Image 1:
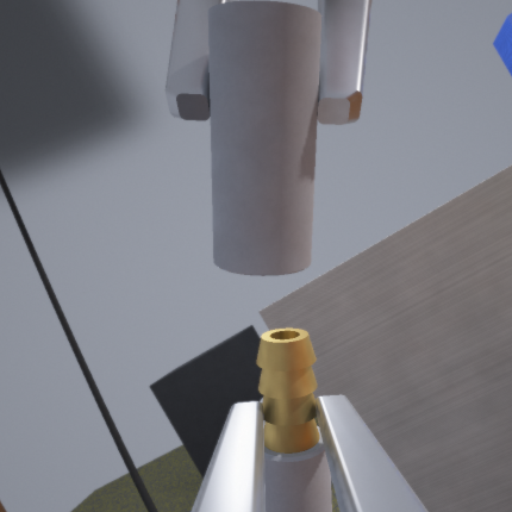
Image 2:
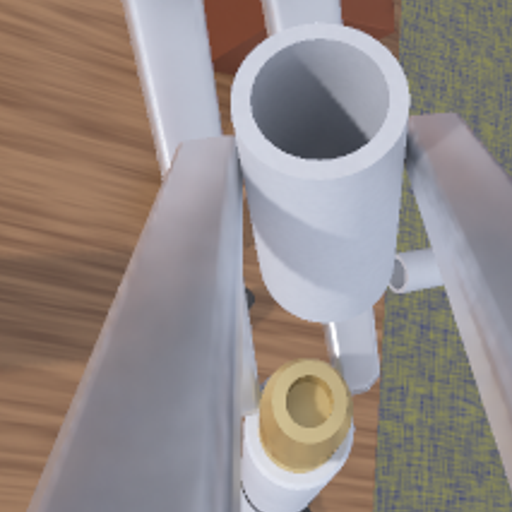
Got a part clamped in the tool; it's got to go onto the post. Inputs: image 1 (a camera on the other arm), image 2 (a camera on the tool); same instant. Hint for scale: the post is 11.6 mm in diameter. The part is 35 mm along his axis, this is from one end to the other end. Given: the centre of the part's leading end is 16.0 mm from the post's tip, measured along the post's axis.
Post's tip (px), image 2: [309, 401]
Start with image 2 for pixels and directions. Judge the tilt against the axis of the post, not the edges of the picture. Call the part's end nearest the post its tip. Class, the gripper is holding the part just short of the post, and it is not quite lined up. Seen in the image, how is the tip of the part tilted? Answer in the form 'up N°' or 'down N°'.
down 6°
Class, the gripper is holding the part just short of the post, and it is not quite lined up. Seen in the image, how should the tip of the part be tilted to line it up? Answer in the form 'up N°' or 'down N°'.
up 6°
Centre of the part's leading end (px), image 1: [262, 262]
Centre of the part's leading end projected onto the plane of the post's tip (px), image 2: [316, 290]
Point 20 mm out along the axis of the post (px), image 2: [322, 370]
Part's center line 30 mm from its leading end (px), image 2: [321, 123]
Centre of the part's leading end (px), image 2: [326, 254]
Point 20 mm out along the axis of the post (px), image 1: [278, 230]
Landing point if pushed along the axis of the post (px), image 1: [268, 358]
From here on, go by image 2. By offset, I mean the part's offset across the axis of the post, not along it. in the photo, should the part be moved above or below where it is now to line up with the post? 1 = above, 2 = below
2
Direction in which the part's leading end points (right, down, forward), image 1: [-0.03, 0.95, 0.31]
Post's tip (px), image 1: [284, 335]
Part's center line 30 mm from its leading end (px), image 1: [264, 53]
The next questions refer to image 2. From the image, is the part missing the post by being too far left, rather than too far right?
No
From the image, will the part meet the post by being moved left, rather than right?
Yes
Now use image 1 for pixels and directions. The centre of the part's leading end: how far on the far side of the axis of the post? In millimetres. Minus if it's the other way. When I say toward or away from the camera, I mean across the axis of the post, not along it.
-12.5
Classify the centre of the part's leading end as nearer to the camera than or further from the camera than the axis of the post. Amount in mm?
Nearer, 12.5 mm
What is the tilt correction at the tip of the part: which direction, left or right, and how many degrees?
Right, 4°
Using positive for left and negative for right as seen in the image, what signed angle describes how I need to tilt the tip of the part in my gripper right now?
-4°
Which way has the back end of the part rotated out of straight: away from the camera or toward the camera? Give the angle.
Toward the camera, 7°
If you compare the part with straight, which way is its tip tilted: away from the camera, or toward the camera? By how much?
Away from the camera, 7 degrees
